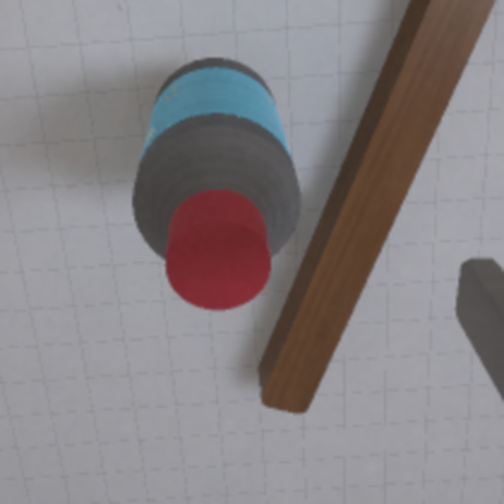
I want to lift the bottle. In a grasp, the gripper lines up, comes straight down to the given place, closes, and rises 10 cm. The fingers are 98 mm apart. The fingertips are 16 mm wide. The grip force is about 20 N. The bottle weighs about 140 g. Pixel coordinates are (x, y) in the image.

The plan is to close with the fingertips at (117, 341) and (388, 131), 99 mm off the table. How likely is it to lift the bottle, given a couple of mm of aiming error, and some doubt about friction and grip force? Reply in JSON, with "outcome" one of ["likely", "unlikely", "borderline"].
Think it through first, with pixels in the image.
Way in: clear.
The fingers overlap it by 8 mm from their tips.
Width at the pads: 28 mm
Once gripped, the pads press on it head-on.
Weight: about 140 g
Center of mass: (215, 162), 3 mm horizontally from the middle of where it's gripped
The pads can hold that.
Answer: {"outcome": "likely"}
